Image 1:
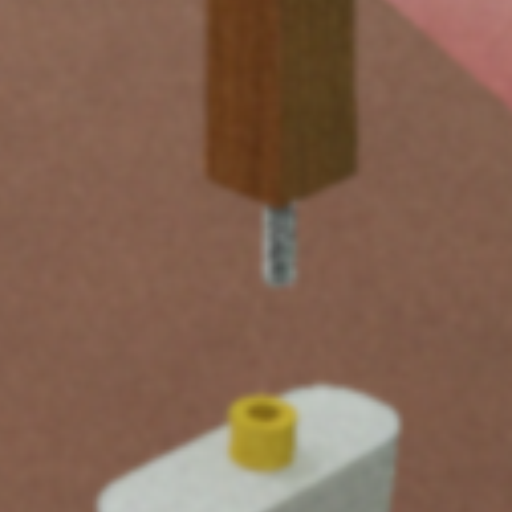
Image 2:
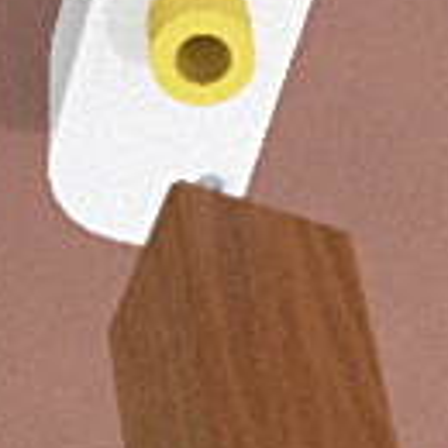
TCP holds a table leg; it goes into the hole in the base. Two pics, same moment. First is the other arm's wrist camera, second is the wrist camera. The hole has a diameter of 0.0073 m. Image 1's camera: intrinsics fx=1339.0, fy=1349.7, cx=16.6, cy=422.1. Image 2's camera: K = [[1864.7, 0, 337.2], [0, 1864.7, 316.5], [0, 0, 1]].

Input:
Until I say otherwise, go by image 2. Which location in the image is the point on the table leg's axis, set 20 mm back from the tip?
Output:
(228, 281)

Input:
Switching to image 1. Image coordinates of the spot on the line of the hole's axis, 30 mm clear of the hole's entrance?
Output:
(272, 271)

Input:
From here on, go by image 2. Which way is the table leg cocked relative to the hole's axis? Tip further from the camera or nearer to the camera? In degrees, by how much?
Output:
6.2° further

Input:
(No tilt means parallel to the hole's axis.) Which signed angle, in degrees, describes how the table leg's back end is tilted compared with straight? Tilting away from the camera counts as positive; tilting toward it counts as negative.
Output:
-6.2°

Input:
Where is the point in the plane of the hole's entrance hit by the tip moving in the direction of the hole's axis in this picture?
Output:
(197, 73)

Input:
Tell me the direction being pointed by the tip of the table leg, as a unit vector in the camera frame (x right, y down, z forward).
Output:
[-0.14, -0.50, 0.85]

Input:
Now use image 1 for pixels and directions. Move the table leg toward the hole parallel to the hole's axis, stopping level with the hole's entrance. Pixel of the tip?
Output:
(271, 408)

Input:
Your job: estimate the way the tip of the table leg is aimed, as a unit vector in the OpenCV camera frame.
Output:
[0.11, 0.82, 0.56]

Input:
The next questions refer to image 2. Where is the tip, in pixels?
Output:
(212, 195)

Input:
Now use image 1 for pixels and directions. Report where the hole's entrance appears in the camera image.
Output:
(264, 412)

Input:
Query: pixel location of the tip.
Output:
(279, 280)

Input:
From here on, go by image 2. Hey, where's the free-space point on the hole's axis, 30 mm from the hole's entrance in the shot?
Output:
(220, 191)

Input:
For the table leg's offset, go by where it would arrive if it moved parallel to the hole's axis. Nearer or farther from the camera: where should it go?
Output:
nearer

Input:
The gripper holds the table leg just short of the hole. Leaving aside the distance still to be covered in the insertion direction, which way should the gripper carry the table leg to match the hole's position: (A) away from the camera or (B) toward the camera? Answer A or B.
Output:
B

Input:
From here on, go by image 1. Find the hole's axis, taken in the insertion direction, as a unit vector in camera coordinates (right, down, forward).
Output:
[0.04, 0.87, 0.49]

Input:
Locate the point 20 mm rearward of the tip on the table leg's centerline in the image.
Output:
(279, 182)

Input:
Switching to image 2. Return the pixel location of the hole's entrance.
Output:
(203, 59)

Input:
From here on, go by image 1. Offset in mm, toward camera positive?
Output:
-2 mm

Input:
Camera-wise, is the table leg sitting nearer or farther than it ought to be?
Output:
farther
